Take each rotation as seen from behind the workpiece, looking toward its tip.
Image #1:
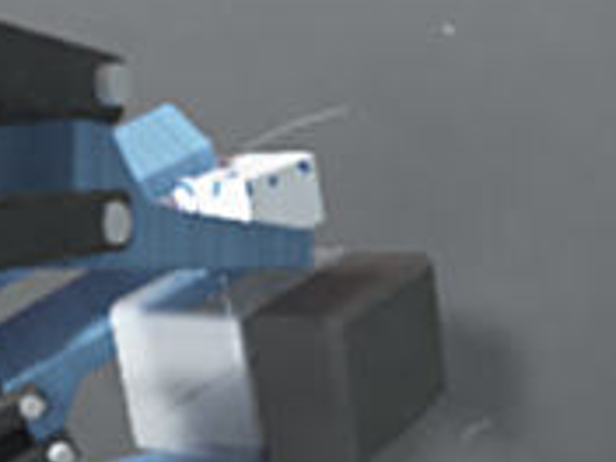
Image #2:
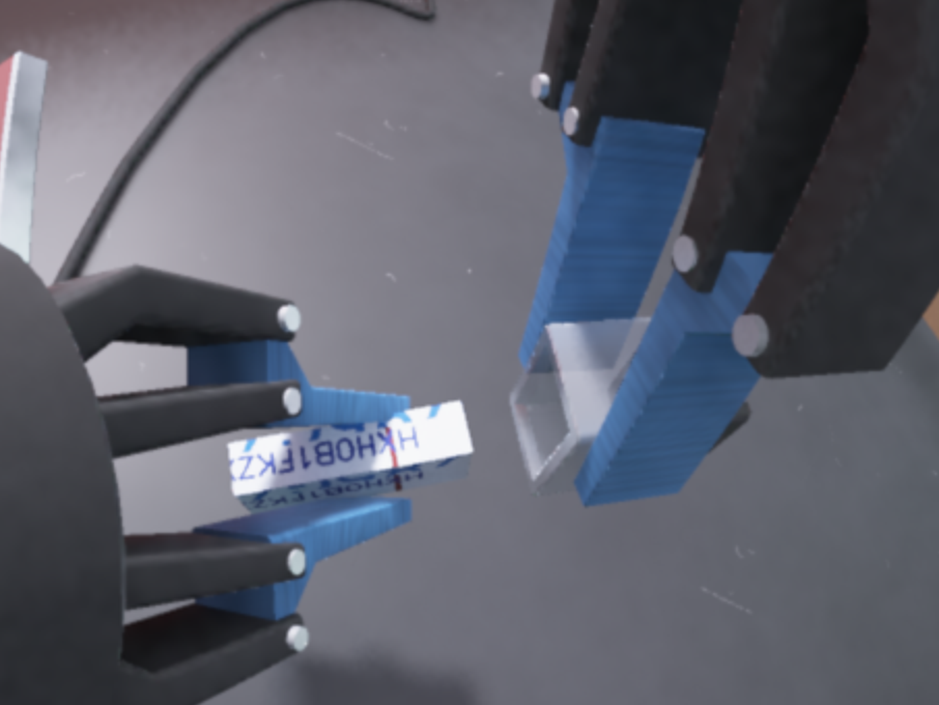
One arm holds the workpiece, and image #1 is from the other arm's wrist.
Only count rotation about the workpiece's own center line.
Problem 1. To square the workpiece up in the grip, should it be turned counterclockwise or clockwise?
clockwise
